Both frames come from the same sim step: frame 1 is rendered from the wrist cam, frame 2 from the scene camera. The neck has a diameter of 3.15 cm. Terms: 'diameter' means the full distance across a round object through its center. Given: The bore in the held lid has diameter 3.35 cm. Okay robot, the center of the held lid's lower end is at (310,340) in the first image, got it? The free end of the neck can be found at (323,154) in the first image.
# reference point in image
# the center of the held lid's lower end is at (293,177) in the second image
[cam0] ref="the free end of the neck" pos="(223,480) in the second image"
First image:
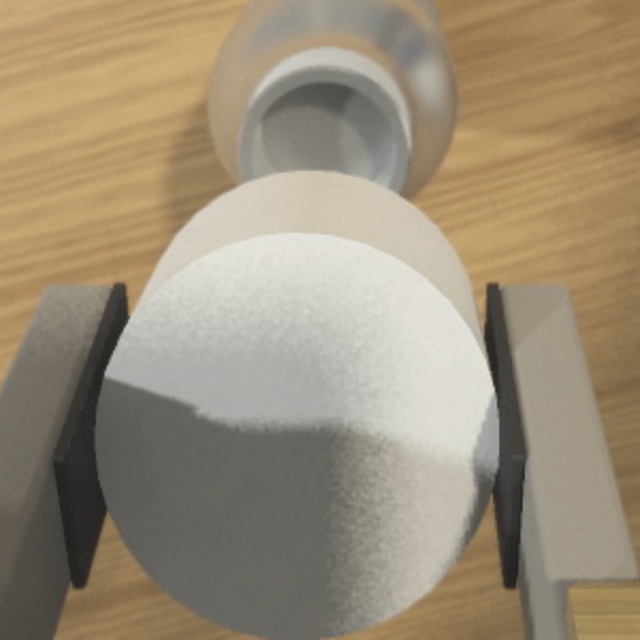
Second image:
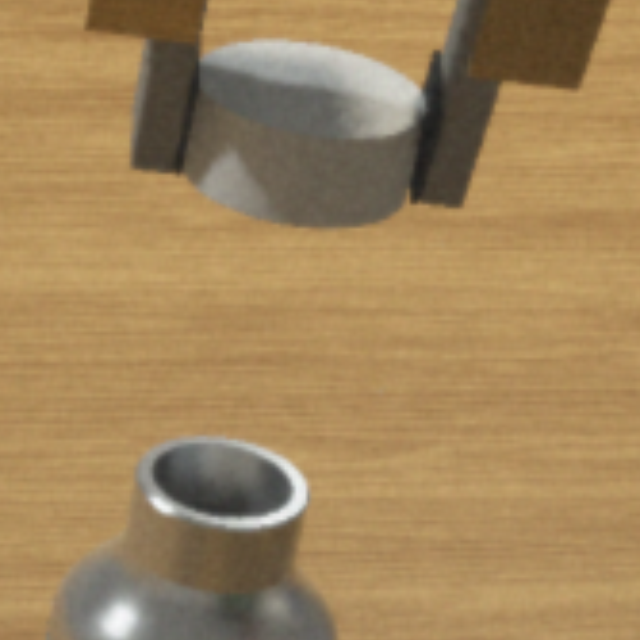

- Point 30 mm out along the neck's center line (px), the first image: (310,228)
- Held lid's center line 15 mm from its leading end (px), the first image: (298,429)
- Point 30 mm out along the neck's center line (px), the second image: (250,331)
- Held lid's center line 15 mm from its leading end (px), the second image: (309,93)
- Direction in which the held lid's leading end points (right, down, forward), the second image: [-0.11, 0.82, 0.56]
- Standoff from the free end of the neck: 59.1 mm
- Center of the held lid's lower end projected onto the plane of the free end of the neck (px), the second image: (235,480)
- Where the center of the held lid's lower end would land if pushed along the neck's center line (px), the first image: (336,152)
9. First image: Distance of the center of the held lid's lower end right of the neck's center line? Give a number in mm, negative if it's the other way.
+2.2
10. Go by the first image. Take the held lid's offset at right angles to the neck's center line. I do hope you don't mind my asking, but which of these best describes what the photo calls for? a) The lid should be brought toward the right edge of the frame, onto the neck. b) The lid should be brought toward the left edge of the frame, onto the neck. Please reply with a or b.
b
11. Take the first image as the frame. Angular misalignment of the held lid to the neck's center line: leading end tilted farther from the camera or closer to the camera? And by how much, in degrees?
0.0°
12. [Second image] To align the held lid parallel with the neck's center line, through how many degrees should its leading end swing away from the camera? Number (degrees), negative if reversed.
0.0
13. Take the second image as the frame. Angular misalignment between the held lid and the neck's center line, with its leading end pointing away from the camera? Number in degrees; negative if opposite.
0.0
